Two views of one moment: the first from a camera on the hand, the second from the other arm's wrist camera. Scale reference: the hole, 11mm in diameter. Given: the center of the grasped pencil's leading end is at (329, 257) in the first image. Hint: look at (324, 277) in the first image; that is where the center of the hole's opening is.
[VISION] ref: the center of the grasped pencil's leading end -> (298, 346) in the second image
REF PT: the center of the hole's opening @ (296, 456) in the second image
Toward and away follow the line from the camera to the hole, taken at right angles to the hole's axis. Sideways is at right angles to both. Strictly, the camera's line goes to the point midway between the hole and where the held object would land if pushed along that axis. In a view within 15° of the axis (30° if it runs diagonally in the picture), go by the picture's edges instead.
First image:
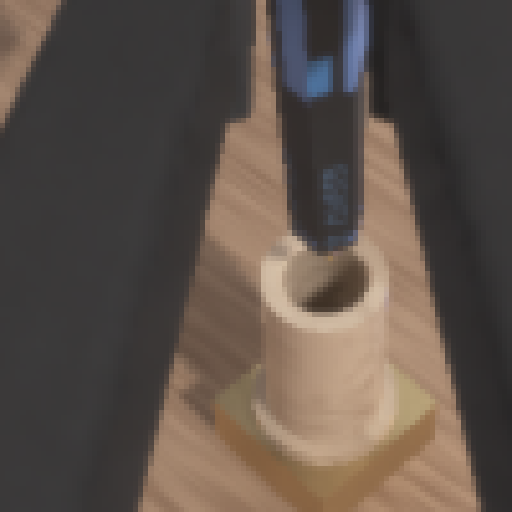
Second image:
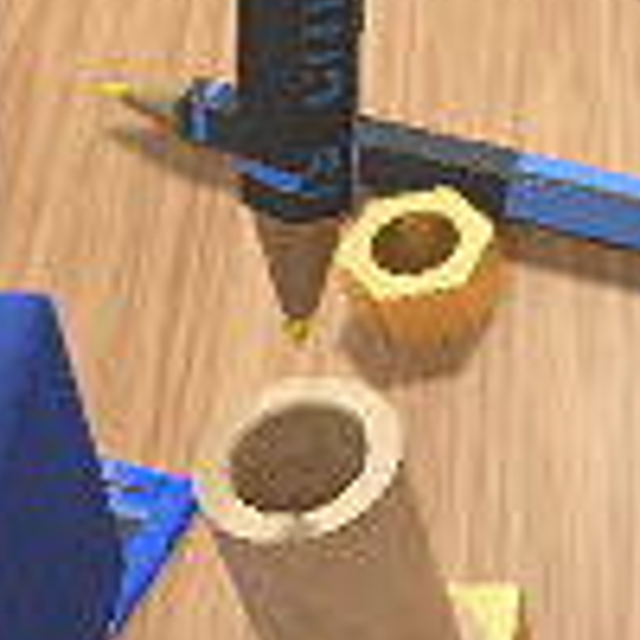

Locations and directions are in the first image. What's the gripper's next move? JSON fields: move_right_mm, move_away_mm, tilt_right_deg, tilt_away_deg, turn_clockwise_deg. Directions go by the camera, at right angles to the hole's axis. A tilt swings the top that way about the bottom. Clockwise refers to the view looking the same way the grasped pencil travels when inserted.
{"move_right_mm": -0.6, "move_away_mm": 3.3, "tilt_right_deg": 1, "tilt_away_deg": 16, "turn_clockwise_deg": 0}
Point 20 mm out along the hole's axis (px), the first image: (324, 187)
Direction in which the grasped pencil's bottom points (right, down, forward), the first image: [0.04, 0.53, 0.85]
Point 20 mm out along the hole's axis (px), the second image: (231, 279)
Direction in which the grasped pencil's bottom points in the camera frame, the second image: [-0.11, 0.81, 0.58]
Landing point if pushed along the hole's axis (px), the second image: (326, 428)
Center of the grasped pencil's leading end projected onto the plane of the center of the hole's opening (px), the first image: (329, 298)
